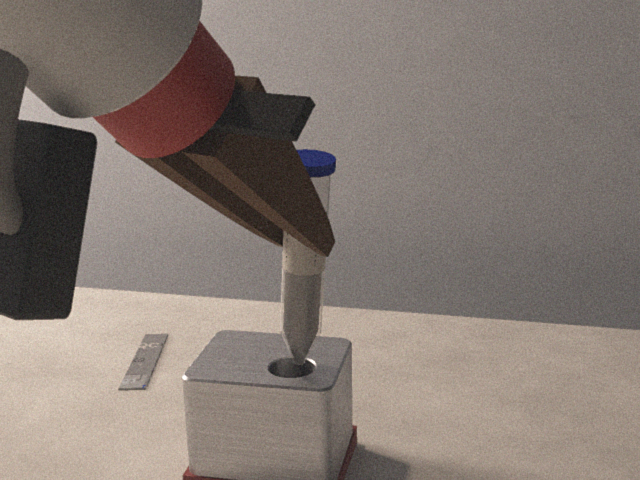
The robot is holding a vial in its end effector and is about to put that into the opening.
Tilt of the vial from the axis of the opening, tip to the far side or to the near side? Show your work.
If it were straight, the vial would be seen about 64° from end-on
It's seen about 58° from end-on
Its tail end leans 64 - 58 = 6° to the near side, so its tip points to the far side
Final answer: far side

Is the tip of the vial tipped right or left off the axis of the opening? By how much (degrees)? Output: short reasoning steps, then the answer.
Tip at [299, 362]
50 mm back along its center line: [303, 282]
If it were straight, that would be at [296, 278]
The difference has a component of 6.2 px right
At about 1.86 px/mm, that's 6.2 / 1.86 = 3.3 mm
Its tail end leans asin(3.3 / 50) = 4° that way, so its tip points left
Final answer: 4 degrees left
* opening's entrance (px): [292, 366]
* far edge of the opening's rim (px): [291, 356]
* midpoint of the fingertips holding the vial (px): [307, 245]
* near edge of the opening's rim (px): [292, 377]
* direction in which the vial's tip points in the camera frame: [-0.05, 0.91, 0.40]
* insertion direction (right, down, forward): [0.02, 0.95, 0.30]
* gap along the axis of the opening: 2.0 mm
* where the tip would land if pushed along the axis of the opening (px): [299, 365]
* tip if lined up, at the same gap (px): [291, 363]
